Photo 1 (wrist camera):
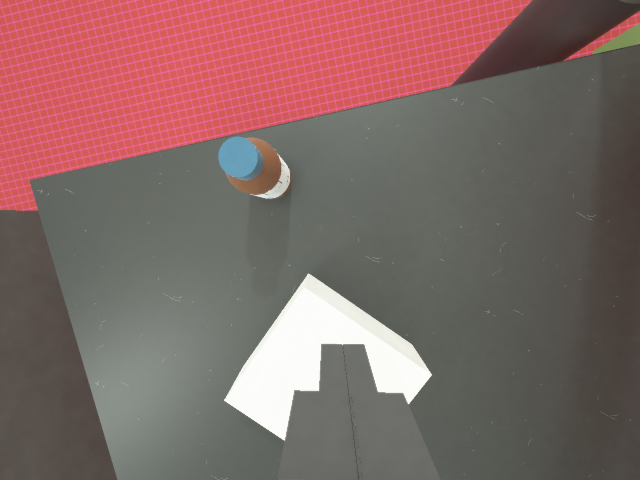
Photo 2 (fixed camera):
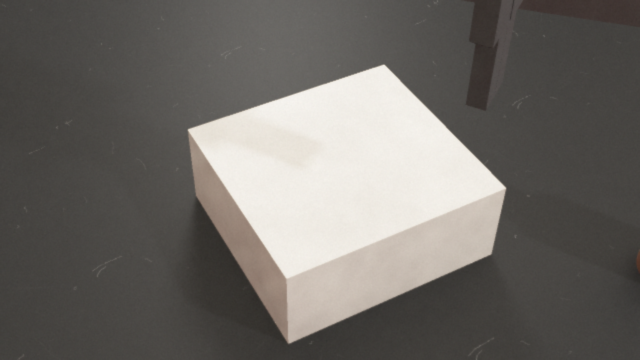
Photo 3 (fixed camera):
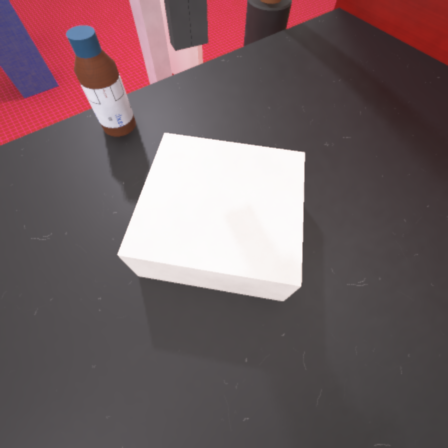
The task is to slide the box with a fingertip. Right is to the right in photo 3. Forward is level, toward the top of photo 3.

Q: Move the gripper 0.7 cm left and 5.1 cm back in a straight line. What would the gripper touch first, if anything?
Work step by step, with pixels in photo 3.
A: Path of the gripper's tip: (189, 43) to (173, 86)
Height above the table: 14.9 cm to 14.9 cm
Nothing is in the way.
Answer: Nothing
